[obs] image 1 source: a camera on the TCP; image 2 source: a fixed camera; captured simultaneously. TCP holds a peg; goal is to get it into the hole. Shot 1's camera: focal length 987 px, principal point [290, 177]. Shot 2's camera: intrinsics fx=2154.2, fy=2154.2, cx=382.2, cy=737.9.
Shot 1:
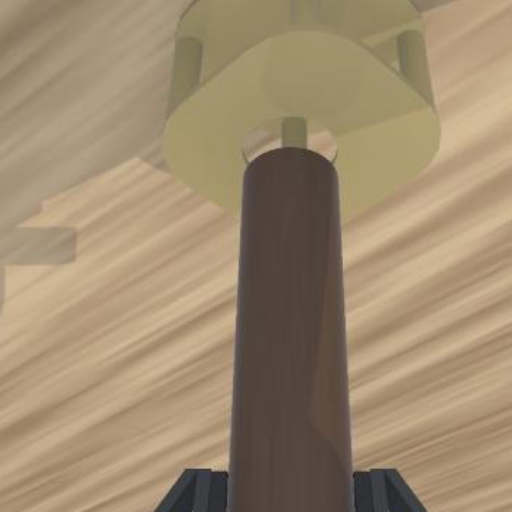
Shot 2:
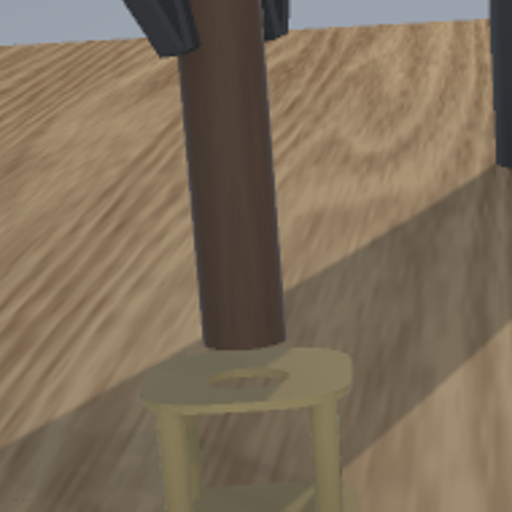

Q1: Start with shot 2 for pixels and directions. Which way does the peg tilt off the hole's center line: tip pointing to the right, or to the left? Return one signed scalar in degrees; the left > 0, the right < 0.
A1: 0.0
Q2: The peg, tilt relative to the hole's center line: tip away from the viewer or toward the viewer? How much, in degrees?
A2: 0.0°
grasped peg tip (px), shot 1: [290, 182]
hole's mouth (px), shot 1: [290, 152]
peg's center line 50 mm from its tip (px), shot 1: [290, 475]
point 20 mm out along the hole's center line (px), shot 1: [289, 245]
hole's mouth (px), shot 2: [247, 378]
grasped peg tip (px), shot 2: [244, 340]
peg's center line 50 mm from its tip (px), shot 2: [220, 49]
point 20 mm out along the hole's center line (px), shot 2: [238, 266]
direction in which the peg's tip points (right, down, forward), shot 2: [0.06, 0.92, 0.39]
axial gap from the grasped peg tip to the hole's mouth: 0.68 cm
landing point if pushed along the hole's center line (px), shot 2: [247, 378]
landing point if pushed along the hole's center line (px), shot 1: [290, 152]
